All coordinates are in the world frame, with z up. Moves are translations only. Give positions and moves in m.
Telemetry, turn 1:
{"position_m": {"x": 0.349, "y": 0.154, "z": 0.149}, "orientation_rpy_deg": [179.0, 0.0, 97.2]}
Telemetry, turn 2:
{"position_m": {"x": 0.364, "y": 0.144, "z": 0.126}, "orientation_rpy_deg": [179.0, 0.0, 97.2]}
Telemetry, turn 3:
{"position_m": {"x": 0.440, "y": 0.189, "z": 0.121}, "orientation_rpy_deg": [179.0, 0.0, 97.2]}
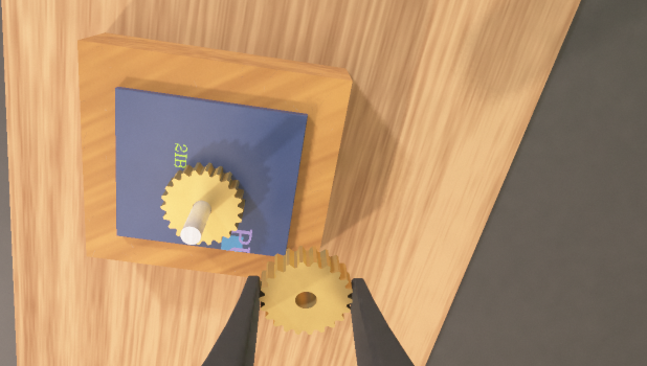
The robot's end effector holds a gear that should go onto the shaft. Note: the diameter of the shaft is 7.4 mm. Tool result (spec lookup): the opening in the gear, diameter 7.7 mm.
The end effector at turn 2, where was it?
{"x": 0.364, "y": 0.144, "z": 0.126}

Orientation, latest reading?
[179.0, 0.0, 97.2]

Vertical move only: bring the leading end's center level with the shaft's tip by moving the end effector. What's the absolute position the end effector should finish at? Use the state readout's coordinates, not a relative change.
{"x": 0.440, "y": 0.189, "z": 0.117}
